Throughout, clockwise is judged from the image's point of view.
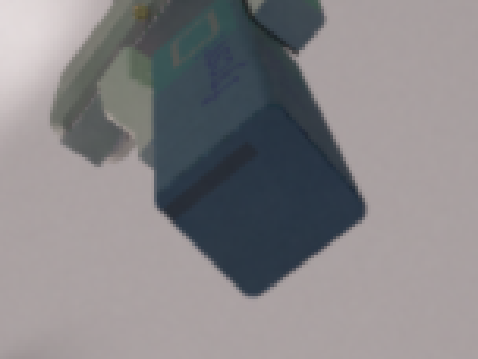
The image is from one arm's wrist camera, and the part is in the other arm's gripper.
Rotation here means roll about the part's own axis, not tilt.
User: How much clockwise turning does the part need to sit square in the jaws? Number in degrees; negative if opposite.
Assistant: -11
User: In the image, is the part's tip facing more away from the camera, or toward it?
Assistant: Toward
